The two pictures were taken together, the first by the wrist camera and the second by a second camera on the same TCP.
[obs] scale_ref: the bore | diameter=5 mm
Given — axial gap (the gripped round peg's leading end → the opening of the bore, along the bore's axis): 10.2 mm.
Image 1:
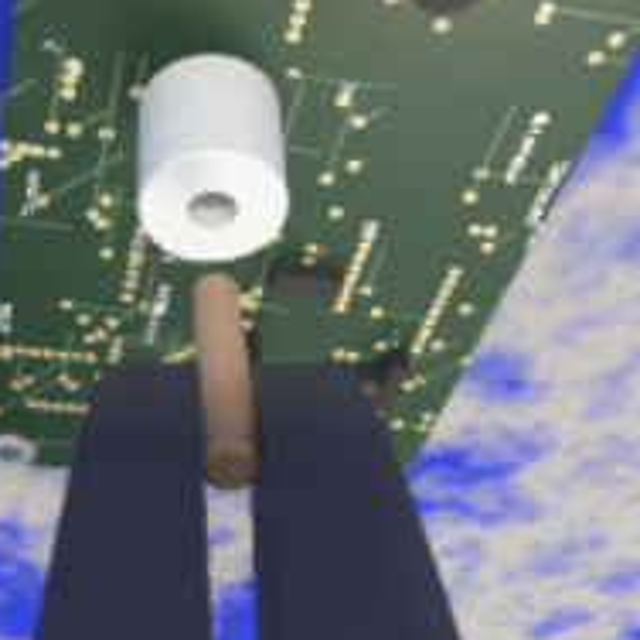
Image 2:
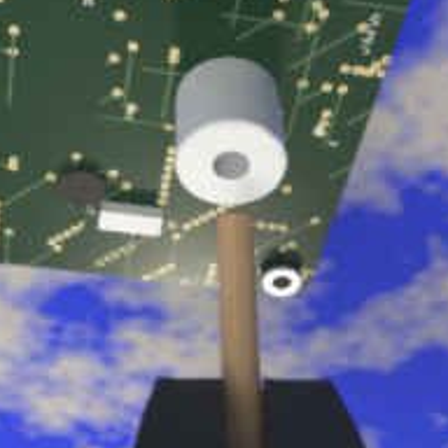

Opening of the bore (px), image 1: (212, 210)
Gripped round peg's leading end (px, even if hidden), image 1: (215, 292)
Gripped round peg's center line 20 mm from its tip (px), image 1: (224, 395)
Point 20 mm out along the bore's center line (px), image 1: (219, 370)
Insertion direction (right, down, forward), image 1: [0.00, -0.78, 0.62]
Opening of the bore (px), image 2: (231, 165)
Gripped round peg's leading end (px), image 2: (234, 216)
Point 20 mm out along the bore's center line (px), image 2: (237, 282)
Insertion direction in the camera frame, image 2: [0.01, -0.59, 0.81]
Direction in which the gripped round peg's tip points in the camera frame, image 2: [-0.01, -0.86, 0.52]
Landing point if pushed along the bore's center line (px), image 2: (231, 161)
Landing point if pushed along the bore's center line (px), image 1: (212, 215)
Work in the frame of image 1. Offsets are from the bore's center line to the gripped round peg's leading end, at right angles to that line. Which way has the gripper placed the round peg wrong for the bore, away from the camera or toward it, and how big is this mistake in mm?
Away from the camera, 0.7 mm.
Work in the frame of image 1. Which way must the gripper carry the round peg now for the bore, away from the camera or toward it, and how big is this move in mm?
Toward the camera, 0.7 mm.
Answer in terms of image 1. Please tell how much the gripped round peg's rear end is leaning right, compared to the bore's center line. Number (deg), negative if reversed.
0.9
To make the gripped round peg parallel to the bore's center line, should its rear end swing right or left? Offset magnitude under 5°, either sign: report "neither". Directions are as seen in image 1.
neither
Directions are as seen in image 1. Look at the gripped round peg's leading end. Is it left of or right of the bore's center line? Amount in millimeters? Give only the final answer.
0.1 mm left
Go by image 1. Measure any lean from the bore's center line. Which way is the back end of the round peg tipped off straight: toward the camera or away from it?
The back end is tipped toward the camera.
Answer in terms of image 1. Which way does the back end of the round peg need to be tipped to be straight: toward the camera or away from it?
The back end needs to be tipped away from the camera.
